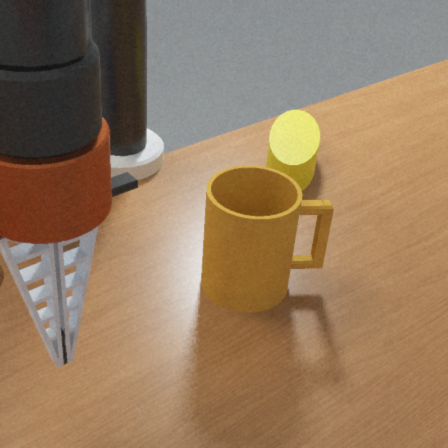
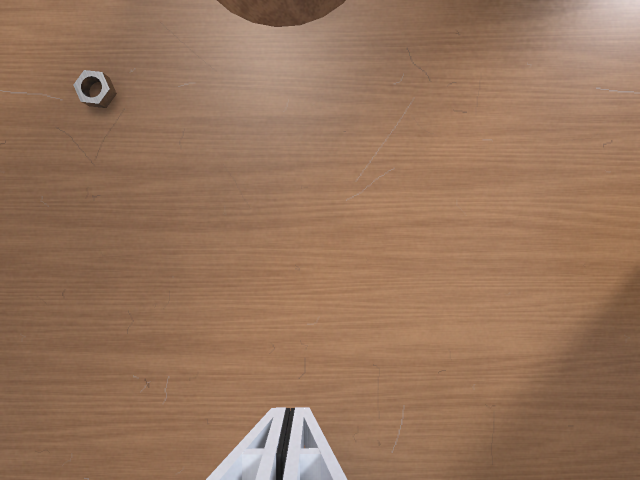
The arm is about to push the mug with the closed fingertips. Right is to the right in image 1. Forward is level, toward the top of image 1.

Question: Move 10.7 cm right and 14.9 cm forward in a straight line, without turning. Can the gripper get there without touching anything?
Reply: No
